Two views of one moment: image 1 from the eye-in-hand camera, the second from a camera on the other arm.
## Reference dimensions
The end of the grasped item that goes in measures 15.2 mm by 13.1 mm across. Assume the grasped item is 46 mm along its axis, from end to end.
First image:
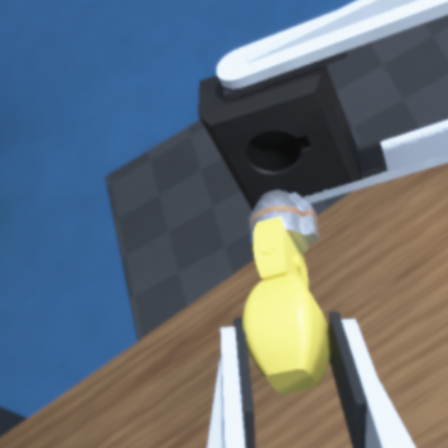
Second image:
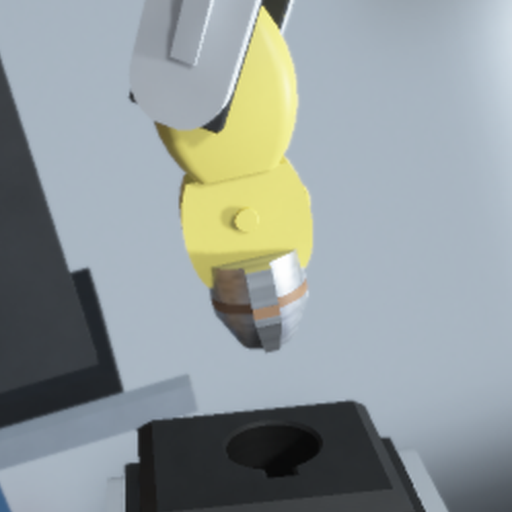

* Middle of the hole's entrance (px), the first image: (273, 153)
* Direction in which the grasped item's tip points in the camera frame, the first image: [-0.04, -0.82, 0.56]
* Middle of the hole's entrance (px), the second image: (272, 443)

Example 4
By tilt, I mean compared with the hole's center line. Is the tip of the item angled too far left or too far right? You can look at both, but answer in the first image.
Too far left

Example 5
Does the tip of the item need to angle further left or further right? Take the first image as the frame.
Further right
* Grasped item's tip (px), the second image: (267, 337)

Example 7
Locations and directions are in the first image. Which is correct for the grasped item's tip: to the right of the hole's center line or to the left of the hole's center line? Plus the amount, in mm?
0 mm

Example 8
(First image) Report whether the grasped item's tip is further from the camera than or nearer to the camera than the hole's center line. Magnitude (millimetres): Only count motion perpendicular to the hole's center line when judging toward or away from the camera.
0 mm
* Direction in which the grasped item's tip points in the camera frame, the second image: [0.20, 0.90, 0.40]
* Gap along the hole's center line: 17 mm
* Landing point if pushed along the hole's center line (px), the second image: (273, 443)
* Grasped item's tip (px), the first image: (276, 200)
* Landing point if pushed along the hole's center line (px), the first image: (273, 152)
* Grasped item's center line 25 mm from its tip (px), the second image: (234, 164)

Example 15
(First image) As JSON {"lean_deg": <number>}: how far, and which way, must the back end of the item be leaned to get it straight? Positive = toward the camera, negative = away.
{"lean_deg": 7}

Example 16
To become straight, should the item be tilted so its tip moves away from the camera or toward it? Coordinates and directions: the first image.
It should be tilted so its tip moves away from the camera.
